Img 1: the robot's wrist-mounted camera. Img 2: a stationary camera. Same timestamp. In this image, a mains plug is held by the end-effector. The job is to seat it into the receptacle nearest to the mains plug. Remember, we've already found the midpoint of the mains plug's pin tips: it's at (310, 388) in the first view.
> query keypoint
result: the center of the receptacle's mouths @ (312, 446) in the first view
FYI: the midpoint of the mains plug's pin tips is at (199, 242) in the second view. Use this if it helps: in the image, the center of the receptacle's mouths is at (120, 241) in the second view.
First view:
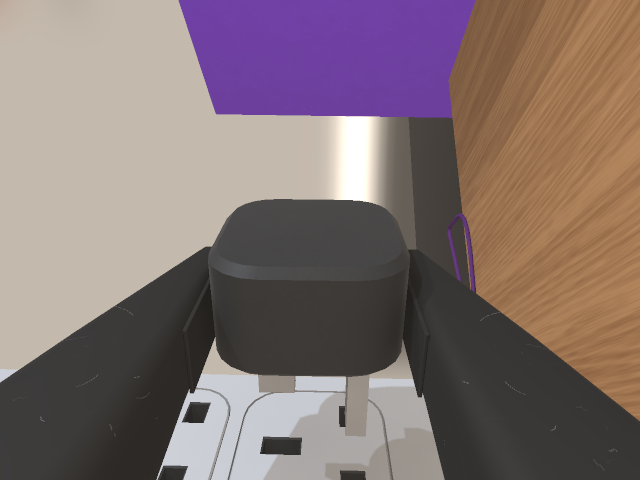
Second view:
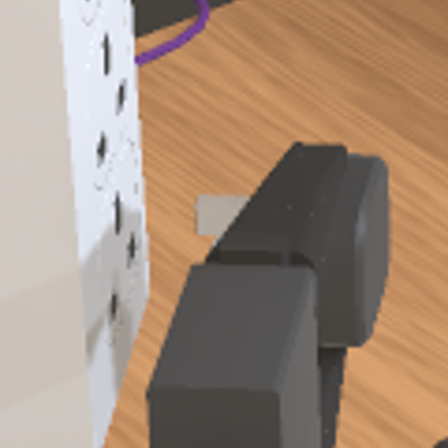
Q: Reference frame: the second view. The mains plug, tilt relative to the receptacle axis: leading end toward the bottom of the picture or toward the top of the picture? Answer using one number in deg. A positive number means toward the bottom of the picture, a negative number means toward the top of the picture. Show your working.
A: Leading end at (199, 242)
30 mm back along its center line: (333, 248)
If it were straight, that would be at (334, 243)
The difference has a component of 4.9 px toward the bottom of the picture
At about 4.52 px/mm, that's 4.9 / 4.52 = 1.1 mm
Its tail end leans asin(1.1 / 30) = 2° that way, so its leading end points toward the top of the picture
So: -2

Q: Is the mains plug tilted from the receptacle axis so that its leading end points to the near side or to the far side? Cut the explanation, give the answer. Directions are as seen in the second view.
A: Far side

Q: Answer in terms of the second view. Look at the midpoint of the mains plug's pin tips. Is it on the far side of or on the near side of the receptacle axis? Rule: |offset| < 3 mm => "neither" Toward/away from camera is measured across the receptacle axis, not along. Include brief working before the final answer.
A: The second view: leading end at (199, 242), receptacle at (120, 241)
The first view: leading end at (310, 388), receptacle at (312, 446)
Let g be the gap along the axis, d the offset away from the second view's camera, and s the offset downward in the second view
s ≈ 0.1 mm
In the second view it looks 17.0 mm out along the axis: 0.98 g + 0.18 d = 17.0
In the first view it looks -0.5 mm across the axis (right is positive): 0.59 d + 0.81 s = -0.5
Solving: g = 17.5 mm, d = -1.0 mm
So: neither

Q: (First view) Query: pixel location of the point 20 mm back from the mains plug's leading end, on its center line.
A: (310, 314)

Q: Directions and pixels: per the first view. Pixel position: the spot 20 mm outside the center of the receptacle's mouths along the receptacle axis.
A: (312, 377)

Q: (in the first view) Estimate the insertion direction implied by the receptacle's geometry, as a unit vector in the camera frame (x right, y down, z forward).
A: [-0.01, 0.94, 0.34]

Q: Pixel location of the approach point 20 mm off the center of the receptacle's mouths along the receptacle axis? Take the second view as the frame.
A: (211, 242)

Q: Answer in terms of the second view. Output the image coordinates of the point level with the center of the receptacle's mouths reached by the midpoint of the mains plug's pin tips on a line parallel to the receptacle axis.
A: (119, 242)

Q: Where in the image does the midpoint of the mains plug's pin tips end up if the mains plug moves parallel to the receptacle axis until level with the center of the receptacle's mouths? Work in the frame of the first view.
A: (310, 449)

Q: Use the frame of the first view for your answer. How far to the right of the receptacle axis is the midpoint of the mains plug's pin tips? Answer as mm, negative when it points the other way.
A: -0.5
